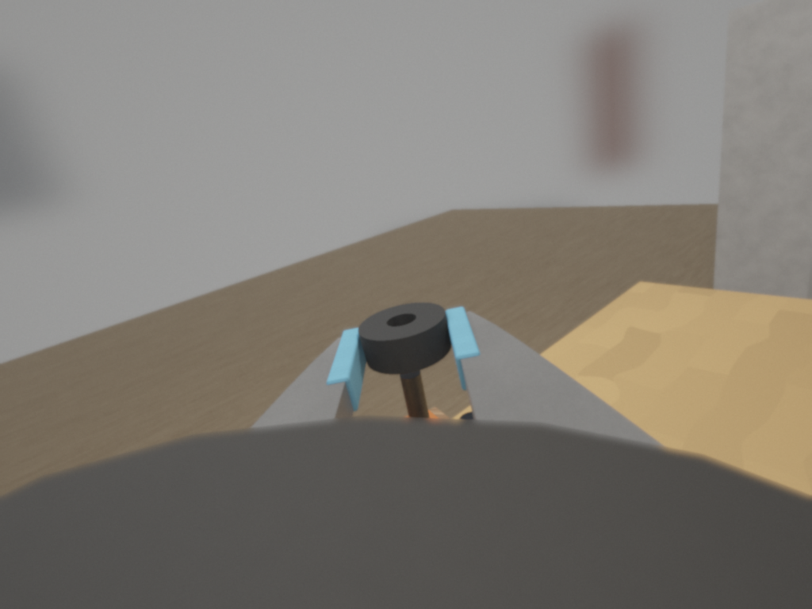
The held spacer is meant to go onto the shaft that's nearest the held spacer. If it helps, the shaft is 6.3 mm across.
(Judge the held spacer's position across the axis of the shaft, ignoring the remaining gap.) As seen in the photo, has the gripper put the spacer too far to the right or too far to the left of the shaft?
It has put it too far to the right.
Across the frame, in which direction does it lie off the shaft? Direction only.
right
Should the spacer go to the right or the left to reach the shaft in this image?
The left
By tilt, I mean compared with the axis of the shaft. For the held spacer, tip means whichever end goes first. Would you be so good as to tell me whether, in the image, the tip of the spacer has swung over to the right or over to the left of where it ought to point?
It has swung 2° over to the right.
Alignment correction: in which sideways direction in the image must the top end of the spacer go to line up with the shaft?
Right
